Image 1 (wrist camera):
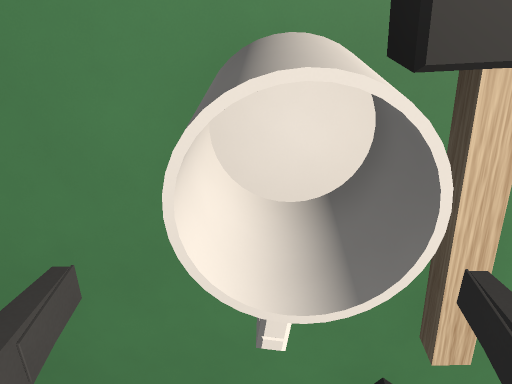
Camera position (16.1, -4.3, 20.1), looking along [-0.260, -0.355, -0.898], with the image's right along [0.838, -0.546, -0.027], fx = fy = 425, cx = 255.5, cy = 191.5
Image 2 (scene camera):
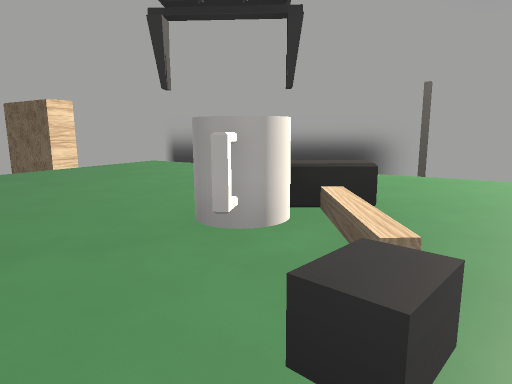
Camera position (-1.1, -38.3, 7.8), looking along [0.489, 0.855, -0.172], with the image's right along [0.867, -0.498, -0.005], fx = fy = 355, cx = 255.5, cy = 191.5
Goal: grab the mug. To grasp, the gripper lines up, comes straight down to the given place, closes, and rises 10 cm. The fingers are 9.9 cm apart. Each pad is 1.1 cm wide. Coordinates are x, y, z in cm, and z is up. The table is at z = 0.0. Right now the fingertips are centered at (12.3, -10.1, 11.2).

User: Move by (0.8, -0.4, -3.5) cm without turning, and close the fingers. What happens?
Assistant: It's held firmly, and lifts cleanly.

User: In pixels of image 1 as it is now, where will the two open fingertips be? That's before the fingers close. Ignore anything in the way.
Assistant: (147, 214) and (445, 216)

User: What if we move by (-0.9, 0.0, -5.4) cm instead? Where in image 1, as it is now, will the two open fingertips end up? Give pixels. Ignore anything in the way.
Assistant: (117, 203) and (378, 205)

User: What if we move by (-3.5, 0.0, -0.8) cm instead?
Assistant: (4, 313) and (334, 318)

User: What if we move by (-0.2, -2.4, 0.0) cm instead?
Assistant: (132, 342) and (486, 348)

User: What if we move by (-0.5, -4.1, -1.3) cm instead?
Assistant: (171, 348) and (477, 353)
